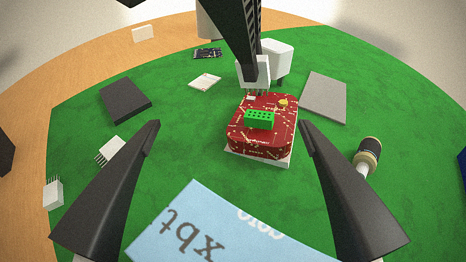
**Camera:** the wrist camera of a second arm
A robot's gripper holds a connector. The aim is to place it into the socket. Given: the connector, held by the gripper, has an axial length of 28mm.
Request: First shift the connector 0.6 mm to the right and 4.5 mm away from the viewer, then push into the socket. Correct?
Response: No. That move goes the wrong way. Swing the connector's rear end 4.4 deg to the right and 10.8 deg away from the viewer, pivoting on its tip. Turn it 3.8 deg clockwise, as seen from its rear end. Shift the connector 0.6 mm to the right and 4.5 mm toward the viewer. Then guide it straight in.

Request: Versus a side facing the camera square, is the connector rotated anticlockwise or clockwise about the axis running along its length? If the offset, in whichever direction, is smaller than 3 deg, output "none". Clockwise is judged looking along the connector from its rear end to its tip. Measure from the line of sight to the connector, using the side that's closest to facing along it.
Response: clockwise

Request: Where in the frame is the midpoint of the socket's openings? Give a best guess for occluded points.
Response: (259, 114)

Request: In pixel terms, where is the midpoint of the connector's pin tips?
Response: (257, 93)

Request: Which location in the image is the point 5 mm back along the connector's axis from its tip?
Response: (256, 87)

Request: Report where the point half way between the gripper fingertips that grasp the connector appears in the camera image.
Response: (254, 68)

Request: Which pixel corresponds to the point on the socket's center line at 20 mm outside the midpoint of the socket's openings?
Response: (257, 90)

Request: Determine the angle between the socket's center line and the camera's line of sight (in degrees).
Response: 52.0

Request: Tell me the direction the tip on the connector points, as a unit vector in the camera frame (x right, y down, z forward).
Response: [0.21, 0.59, 0.78]

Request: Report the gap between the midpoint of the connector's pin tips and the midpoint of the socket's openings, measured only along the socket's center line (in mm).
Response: 14.8

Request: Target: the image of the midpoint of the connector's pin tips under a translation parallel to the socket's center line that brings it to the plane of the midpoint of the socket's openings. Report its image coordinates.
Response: (258, 110)

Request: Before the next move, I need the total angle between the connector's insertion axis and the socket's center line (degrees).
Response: 11.6
